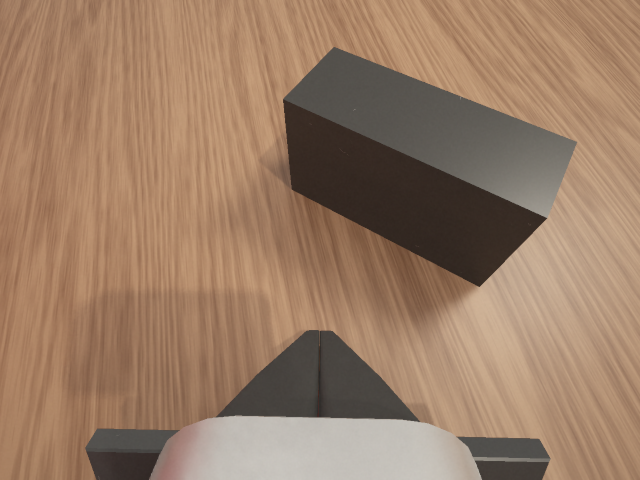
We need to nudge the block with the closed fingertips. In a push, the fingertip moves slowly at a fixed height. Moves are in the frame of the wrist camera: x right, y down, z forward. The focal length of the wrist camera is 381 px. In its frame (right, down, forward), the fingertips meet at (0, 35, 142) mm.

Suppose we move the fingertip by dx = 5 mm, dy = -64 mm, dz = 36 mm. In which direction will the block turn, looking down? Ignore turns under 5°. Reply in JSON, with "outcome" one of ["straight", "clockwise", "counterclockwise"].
{"outcome": "clockwise"}
